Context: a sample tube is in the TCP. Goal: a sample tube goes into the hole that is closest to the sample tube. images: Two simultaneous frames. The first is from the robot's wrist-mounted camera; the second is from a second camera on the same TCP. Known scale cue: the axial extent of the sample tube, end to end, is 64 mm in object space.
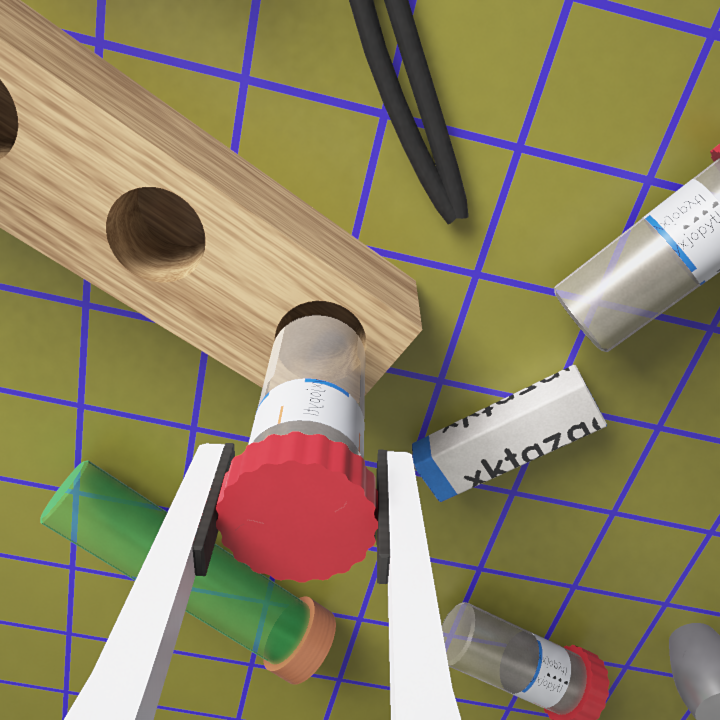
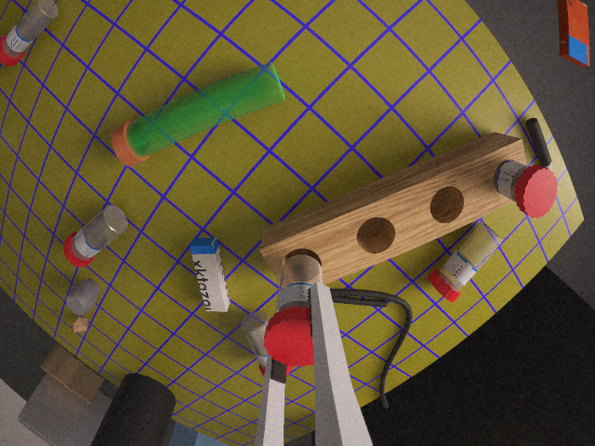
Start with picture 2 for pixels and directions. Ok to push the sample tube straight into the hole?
Yes. It's lined up and straight, so slide it straight in.
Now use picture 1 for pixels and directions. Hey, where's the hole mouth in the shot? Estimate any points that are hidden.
[320, 343]
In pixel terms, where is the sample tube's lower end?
[318, 355]
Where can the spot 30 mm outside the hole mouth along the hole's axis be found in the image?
[312, 400]
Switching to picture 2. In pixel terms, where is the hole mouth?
[302, 265]
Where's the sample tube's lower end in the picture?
[301, 271]
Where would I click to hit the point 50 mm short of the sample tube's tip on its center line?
[299, 324]
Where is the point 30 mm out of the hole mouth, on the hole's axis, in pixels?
[302, 293]
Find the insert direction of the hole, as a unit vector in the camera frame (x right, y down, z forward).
[0.01, -0.39, 0.92]
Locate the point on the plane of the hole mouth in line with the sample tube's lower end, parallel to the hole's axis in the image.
[301, 265]
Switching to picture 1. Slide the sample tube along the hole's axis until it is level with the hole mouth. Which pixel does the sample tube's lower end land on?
[320, 343]
